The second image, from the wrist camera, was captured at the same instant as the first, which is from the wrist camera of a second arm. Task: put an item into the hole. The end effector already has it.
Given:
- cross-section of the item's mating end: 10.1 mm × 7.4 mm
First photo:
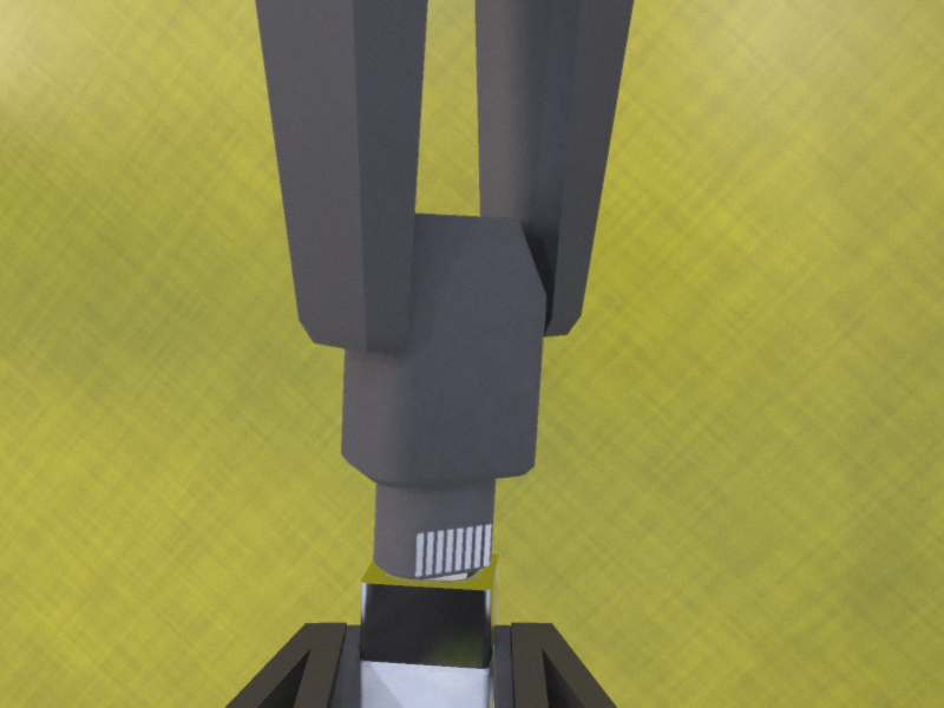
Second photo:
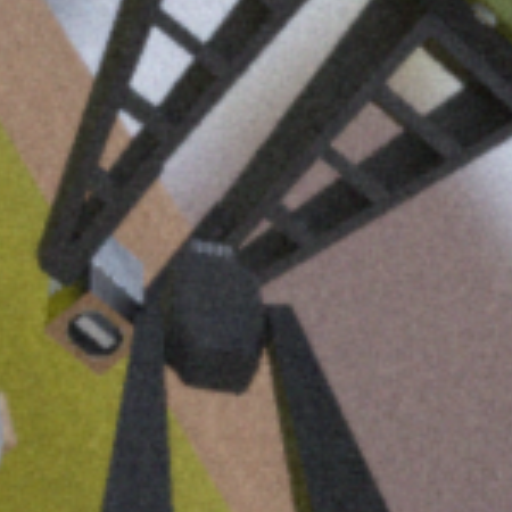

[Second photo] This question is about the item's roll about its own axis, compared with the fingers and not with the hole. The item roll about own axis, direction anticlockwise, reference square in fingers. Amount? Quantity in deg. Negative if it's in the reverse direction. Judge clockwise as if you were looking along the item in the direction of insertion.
-15.2
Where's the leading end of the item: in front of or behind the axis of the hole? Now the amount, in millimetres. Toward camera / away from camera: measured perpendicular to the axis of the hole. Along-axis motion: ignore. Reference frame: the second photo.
22.7 mm in front
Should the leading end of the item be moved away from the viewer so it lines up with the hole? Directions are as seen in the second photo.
yes
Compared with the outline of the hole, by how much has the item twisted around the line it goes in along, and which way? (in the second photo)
Anticlockwise, 33.9°.
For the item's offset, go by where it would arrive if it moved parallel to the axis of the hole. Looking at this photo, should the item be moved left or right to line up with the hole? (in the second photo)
It should be moved left.
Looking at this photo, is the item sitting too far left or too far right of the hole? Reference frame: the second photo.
It's sitting too far right.
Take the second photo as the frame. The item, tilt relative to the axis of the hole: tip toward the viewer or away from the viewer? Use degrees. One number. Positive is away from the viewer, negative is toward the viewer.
2.3
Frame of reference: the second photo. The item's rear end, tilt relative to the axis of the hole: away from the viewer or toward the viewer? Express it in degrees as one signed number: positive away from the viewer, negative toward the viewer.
-2.3
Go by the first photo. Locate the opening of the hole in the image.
[432, 567]
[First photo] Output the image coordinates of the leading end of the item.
[432, 560]
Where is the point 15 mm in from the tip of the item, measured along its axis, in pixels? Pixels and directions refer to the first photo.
[441, 384]
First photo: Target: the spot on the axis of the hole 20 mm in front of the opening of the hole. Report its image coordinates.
[435, 400]
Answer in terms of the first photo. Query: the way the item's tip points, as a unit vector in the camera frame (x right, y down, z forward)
[-0.06, 0.99, 0.15]
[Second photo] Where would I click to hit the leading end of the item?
[206, 261]
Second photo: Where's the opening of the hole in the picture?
[95, 334]
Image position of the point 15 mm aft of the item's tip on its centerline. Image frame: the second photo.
[212, 314]
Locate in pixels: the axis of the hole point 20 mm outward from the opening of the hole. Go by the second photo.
[92, 411]
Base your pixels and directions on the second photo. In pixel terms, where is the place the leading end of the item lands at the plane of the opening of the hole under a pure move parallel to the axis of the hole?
[201, 222]
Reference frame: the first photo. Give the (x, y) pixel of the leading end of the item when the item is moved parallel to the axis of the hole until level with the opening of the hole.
[430, 693]
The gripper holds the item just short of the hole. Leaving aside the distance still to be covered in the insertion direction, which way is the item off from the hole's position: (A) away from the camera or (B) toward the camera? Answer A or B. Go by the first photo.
B
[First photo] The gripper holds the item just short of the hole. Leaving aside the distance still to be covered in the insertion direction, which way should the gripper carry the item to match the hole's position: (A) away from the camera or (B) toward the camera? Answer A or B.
A
